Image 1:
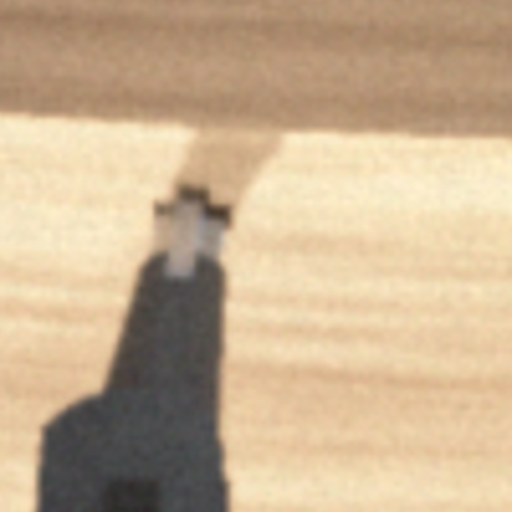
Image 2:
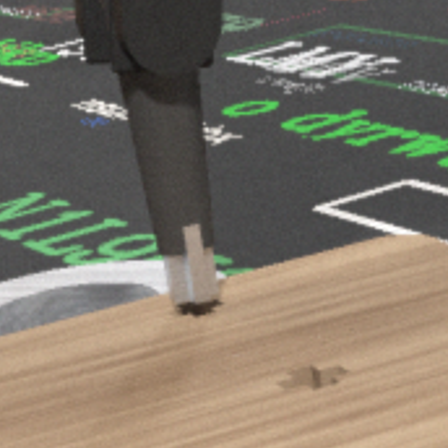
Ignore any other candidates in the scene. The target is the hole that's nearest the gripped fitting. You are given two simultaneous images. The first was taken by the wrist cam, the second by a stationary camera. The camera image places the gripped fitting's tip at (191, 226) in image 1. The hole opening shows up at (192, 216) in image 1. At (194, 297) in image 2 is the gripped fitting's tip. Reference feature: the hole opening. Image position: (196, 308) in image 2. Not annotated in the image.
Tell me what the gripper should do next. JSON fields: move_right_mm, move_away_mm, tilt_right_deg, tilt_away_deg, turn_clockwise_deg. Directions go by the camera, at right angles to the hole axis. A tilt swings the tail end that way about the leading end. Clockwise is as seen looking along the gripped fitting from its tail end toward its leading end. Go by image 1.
{"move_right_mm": 0.0, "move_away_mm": 0.0, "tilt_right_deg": 0, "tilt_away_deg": 0, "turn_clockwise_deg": 0}
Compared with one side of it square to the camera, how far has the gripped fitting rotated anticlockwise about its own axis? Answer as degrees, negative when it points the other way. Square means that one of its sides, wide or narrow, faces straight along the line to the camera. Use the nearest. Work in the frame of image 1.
+7
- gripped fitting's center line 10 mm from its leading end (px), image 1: (176, 315)
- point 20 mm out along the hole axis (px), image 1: (161, 400)
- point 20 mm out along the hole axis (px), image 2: (167, 127)
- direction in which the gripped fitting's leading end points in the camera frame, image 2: [0.15, 0.93, 0.34]
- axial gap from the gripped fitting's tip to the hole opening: 1.3 mm
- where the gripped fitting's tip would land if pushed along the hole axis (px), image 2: (196, 308)
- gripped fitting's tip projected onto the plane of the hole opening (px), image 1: (192, 216)
